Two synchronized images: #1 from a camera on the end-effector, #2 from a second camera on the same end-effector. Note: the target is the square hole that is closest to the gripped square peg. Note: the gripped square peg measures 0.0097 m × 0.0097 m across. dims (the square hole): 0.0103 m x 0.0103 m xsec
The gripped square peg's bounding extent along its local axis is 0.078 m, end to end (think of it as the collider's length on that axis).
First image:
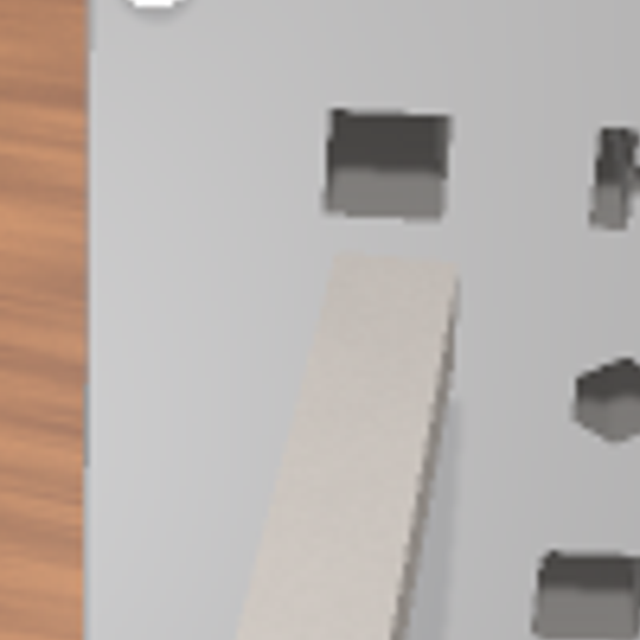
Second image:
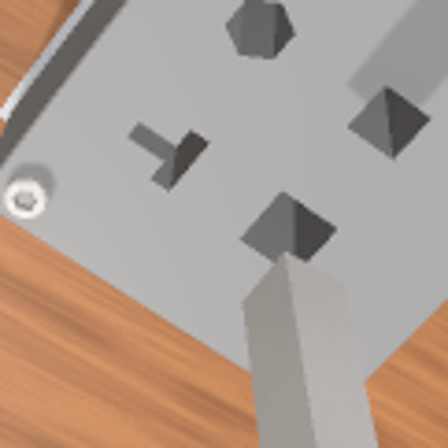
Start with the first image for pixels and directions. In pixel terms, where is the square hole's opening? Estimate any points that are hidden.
(386, 166)
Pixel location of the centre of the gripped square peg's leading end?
(395, 309)
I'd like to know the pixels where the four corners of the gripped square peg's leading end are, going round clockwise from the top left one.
(335, 252), (459, 262), (453, 365), (333, 355)
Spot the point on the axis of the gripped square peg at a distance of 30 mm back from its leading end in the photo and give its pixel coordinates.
(346, 539)
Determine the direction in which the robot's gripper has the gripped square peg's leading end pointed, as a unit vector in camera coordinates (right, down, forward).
[0.16, -0.54, 0.83]
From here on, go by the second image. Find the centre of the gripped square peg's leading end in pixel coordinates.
(292, 292)
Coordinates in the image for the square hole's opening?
(288, 234)
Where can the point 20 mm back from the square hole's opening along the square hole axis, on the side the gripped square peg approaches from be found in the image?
(287, 308)
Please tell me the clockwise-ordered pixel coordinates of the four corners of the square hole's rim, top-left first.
(282, 190), (338, 229), (294, 276), (238, 239)
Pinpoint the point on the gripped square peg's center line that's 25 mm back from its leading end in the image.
(312, 413)
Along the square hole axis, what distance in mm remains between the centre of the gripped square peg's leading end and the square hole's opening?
19 mm
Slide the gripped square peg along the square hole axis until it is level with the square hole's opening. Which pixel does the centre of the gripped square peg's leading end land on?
(293, 221)
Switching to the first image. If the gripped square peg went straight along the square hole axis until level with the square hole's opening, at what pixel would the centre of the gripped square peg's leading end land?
(394, 187)
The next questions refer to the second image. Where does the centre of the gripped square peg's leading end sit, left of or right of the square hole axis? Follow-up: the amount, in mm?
right, 1 mm
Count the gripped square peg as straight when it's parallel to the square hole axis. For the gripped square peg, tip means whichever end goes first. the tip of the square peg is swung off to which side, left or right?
left
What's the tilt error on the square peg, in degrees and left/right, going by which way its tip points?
5.6° left
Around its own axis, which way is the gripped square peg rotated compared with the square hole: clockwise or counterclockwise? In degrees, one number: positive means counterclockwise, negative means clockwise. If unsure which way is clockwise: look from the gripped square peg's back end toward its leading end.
2.2
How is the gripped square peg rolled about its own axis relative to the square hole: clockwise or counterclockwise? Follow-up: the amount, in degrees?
counterclockwise, 2.2 degrees
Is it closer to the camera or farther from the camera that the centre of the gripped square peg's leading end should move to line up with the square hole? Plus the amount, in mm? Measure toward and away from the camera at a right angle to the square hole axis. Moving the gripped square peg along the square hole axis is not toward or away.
farther, 2 mm
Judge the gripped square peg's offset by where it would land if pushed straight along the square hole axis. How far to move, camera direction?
2 mm away from the camera.
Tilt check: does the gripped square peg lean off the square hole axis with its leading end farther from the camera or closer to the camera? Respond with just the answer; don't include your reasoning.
closer
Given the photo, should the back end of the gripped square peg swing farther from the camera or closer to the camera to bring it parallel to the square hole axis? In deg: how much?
closer, 3.9 degrees
